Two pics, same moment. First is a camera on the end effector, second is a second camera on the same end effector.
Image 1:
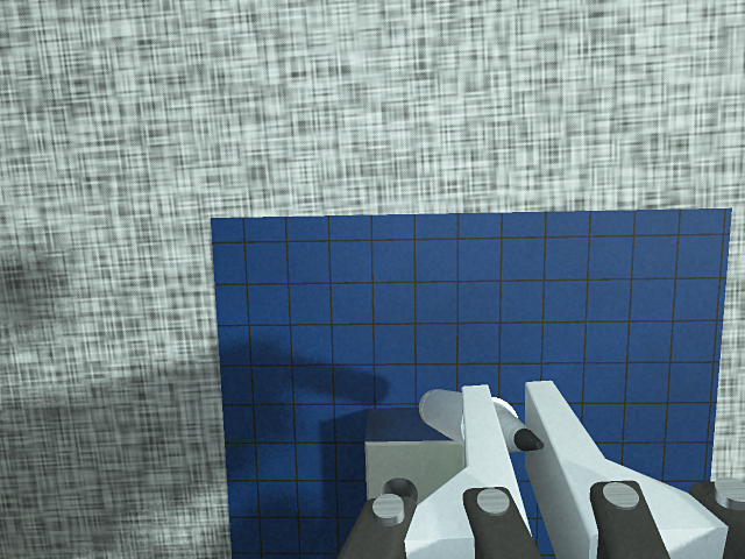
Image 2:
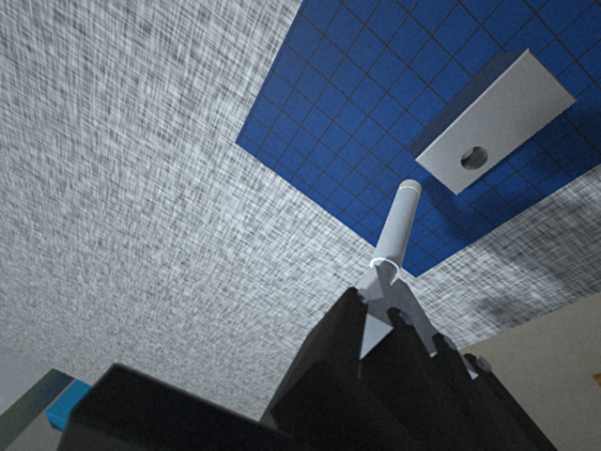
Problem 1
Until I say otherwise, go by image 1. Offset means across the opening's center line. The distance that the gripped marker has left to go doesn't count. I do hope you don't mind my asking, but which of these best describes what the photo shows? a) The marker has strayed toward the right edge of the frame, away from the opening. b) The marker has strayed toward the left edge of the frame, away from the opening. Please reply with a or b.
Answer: a
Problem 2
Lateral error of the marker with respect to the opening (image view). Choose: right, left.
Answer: Right
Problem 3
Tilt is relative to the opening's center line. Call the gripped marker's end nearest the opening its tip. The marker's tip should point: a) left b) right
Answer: b
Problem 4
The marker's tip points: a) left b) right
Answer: a
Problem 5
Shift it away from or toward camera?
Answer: Away
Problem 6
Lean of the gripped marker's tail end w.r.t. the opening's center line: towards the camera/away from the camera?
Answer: towards
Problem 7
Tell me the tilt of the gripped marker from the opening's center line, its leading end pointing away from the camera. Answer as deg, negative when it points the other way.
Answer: +18
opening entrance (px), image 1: (399, 495)
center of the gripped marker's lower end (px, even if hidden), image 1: (436, 408)
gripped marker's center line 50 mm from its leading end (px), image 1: (467, 419)
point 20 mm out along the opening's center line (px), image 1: (400, 526)
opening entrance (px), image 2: (474, 158)
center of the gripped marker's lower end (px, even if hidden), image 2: (410, 187)
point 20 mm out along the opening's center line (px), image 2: (488, 168)
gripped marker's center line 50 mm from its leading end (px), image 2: (394, 236)
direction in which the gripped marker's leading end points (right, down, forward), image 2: [0.44, -0.64, 0.63]
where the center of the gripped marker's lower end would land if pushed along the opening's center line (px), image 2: (409, 186)
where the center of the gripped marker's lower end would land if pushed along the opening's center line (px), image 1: (436, 405)
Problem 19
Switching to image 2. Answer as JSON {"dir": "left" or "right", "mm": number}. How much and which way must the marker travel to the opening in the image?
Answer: {"dir": "right", "mm": 34}
